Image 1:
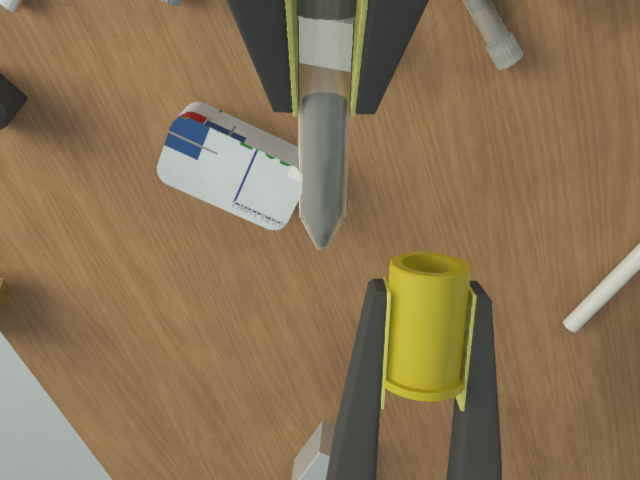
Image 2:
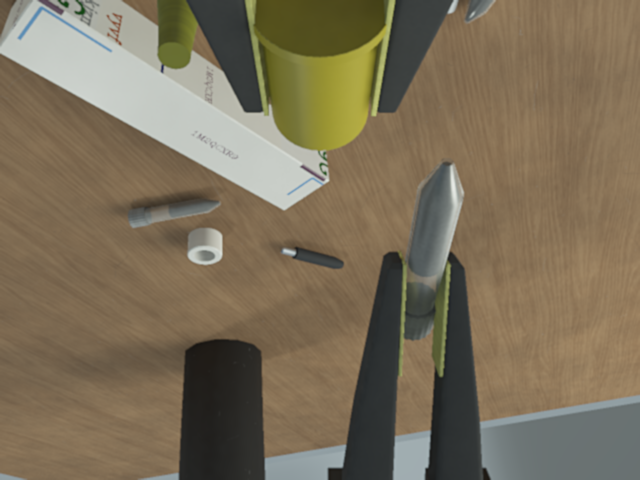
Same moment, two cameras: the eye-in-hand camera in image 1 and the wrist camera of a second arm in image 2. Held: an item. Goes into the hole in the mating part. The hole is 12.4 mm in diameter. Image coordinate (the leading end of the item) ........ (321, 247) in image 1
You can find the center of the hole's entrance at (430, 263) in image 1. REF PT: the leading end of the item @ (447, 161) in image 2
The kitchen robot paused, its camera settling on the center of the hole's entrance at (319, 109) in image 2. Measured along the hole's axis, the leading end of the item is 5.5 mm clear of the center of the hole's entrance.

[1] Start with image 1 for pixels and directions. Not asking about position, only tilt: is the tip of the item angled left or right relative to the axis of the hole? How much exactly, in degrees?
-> left, 2 deg
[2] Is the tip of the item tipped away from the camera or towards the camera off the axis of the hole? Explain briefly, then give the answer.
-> If it were straight, the item would be seen about 73° from end-on
It's seen about 53° from end-on
Its rear end leans 73 - 53 = 20° towards the camera, so its tip points away from the camera
Final answer: away
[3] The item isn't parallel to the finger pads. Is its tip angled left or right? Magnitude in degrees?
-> 0 deg
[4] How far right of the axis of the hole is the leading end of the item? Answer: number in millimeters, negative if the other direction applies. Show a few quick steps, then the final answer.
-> Tip at (321, 247), hole at (430, 263)
Gap along the axis ≈ 5.5 mm
Pushed straight in, it lands at (321, 273)
Its miss has a component of 108.2 px left
Scale that way ≈ 4.69 px/mm
Offset = 108.2 / 4.69 = 23.1 mm
Final answer: -23.1
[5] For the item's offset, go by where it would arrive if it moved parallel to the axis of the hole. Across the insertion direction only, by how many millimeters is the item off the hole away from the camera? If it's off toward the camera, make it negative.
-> -10.3 mm
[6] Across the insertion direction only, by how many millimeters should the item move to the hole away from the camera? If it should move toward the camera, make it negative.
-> +10.3 mm
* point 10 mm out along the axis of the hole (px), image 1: (433, 219)
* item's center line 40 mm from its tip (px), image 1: (325, 52)
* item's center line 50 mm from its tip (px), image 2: (414, 307)
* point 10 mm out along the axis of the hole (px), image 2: (319, 137)
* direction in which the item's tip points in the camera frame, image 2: [0.00, -0.64, -0.77]
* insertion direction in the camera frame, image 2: [0.00, -0.34, -0.94]
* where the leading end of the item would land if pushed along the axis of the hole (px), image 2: (453, 147)
